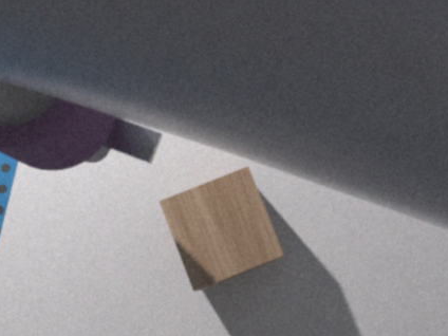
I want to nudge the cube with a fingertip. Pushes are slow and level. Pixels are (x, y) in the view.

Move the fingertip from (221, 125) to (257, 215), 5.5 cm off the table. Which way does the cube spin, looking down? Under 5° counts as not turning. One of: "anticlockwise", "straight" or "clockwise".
clockwise
